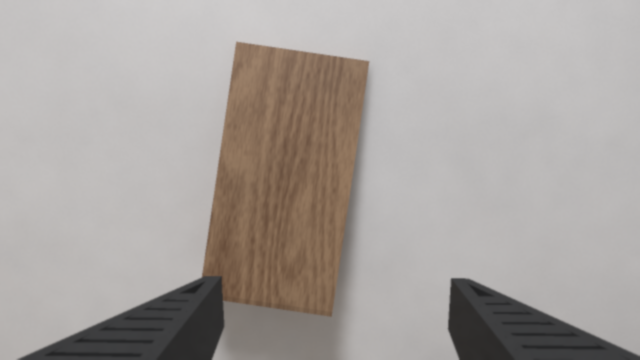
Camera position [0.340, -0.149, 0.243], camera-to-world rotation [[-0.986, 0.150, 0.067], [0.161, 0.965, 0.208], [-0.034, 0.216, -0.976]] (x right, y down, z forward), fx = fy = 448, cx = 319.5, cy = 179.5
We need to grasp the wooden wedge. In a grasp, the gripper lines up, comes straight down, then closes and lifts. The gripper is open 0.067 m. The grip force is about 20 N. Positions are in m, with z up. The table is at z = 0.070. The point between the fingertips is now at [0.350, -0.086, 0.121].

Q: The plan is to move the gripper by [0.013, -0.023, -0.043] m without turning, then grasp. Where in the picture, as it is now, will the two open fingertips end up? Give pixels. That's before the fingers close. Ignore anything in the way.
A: [205, 197] and [380, 197]

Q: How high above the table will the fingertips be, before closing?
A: 0.009 m

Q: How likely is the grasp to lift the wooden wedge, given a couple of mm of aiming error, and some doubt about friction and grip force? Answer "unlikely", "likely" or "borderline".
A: likely

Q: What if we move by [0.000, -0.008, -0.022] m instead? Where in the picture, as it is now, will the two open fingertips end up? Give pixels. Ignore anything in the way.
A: [234, 251] and [431, 252]

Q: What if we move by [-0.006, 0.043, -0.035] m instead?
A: [282, 356] and [453, 358]

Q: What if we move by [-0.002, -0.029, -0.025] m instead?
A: [229, 187] and [428, 187]

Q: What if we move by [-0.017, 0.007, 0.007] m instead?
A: [280, 329] and [519, 332]

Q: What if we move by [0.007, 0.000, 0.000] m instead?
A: [200, 304] and [425, 306]

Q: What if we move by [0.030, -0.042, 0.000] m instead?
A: [89, 180] and [325, 180]

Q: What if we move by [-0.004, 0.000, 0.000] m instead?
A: [236, 299] and [463, 301]
